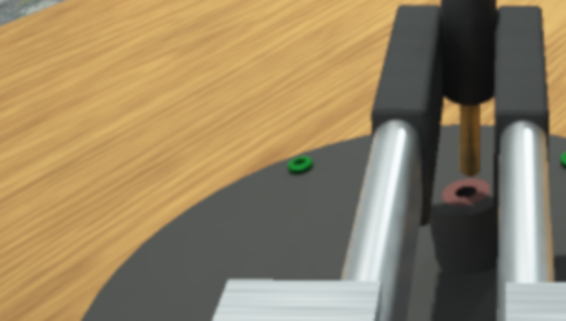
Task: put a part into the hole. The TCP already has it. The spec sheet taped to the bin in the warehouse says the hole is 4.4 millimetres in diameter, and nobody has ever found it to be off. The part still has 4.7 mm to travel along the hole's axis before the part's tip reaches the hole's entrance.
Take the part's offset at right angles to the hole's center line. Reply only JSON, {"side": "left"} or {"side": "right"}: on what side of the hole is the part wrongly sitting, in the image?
{"side": "right"}
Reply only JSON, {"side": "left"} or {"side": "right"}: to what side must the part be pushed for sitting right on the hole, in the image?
{"side": "left"}
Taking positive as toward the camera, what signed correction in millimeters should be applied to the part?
-1.2 mm
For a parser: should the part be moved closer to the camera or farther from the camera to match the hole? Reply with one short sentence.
It should be moved farther from the camera.
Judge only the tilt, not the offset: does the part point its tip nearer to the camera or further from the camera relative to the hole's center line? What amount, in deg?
6° further
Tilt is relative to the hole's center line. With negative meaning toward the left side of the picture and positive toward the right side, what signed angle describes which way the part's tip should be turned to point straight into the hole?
+7°
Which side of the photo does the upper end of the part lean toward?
The right.
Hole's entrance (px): (466, 192)
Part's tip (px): (470, 172)
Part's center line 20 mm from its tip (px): (469, 82)
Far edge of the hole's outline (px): (465, 186)
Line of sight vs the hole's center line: 59°
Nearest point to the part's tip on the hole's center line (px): (462, 170)
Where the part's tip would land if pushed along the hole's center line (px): (473, 193)
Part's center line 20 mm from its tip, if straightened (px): (455, 78)
